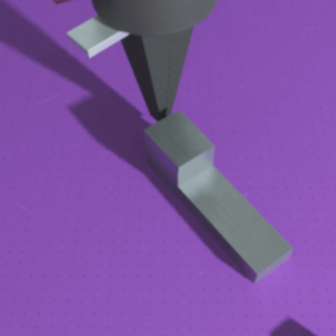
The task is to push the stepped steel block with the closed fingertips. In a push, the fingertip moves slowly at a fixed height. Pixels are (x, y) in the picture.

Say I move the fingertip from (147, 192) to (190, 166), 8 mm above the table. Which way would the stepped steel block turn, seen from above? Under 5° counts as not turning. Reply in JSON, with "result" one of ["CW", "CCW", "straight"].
{"result": "CW"}
